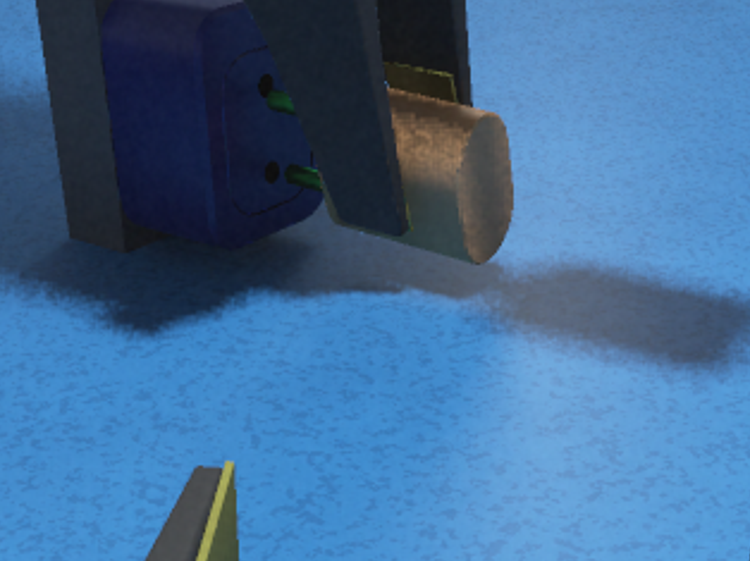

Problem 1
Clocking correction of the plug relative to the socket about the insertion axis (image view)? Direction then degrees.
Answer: CW 19 deg

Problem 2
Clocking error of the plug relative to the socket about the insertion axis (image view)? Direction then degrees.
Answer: CCW 19 deg

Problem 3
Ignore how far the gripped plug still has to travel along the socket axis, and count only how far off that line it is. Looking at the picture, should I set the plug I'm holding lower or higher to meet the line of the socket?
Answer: higher

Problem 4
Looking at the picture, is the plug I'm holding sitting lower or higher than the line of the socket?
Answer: lower

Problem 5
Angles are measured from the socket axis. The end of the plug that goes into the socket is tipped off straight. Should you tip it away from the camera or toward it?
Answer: away

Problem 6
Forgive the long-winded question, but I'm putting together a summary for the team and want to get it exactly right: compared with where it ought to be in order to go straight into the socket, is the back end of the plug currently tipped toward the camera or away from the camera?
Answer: Away

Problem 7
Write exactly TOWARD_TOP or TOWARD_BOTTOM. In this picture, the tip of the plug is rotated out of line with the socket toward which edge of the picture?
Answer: TOWARD_TOP

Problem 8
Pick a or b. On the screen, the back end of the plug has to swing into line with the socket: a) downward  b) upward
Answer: b

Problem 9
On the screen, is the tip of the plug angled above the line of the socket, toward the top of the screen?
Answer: Yes
